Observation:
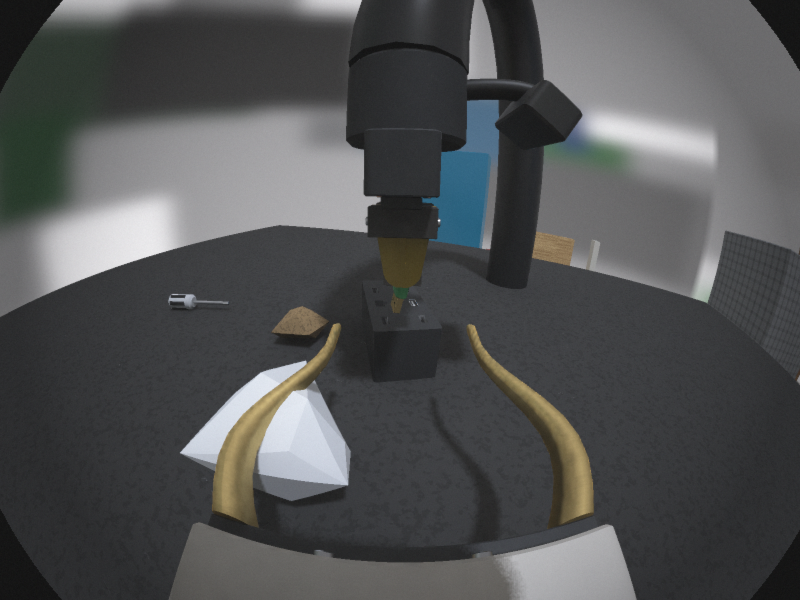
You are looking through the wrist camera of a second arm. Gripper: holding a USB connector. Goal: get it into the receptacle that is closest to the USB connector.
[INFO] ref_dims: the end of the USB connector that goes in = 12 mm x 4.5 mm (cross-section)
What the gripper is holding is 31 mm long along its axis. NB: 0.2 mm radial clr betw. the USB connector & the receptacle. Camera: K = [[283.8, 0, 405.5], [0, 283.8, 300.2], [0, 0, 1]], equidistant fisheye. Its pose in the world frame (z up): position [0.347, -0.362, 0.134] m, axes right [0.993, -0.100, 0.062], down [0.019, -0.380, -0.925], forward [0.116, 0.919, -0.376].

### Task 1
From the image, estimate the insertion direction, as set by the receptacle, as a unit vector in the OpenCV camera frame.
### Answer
[-0.06, 0.92, 0.38]

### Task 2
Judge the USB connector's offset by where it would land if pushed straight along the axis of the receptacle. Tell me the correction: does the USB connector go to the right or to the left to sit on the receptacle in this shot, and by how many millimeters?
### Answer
To the left, 6.4 millimeters

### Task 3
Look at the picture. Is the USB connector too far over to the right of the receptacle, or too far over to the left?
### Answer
right

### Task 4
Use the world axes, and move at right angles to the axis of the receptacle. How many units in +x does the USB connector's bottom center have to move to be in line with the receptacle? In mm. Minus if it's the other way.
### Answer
-5.9

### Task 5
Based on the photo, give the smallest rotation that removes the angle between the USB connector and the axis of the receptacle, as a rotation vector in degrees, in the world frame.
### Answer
[-5, -11, 0]

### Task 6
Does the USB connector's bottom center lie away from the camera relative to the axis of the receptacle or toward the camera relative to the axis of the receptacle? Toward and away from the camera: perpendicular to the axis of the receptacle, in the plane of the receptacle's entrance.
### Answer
toward

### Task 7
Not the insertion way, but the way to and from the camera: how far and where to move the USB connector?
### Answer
6.5 mm farther from the camera

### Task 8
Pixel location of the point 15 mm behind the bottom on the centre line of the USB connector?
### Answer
(400, 289)

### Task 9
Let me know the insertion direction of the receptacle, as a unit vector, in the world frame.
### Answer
[0.00, 0.00, -1.00]

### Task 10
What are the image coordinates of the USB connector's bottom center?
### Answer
(394, 308)

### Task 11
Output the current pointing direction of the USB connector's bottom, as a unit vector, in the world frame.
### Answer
[-0.19, 0.09, -0.98]

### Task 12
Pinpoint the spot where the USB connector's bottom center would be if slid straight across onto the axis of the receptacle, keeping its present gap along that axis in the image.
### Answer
(385, 304)

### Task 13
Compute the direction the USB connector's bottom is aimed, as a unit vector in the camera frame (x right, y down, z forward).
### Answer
[-0.25, 0.87, 0.42]

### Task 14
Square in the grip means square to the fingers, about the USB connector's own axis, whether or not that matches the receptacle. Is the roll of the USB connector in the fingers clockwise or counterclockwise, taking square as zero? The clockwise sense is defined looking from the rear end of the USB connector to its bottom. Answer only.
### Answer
counterclockwise

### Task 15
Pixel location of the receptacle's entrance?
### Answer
(385, 320)
